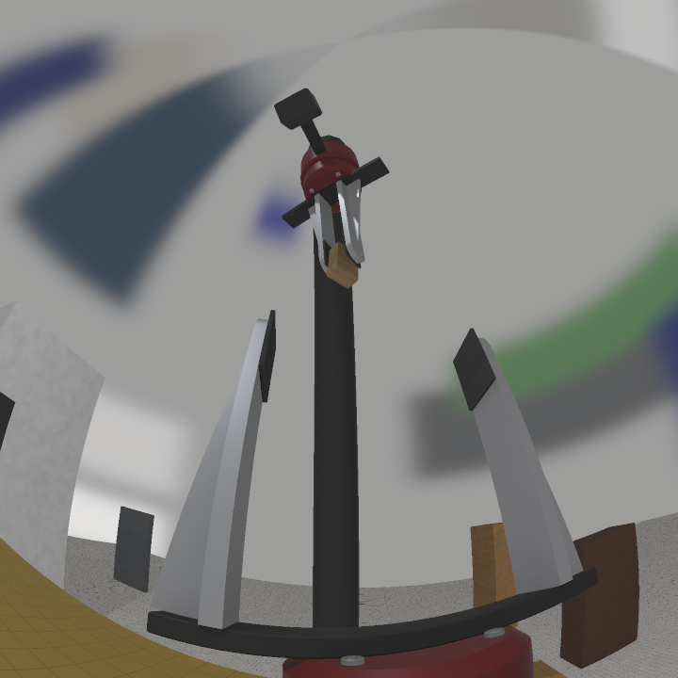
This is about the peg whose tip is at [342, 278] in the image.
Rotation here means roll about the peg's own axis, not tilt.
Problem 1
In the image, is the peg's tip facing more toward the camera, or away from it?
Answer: toward
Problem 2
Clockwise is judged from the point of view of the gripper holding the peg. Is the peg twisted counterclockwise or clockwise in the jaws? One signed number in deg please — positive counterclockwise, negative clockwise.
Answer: -18
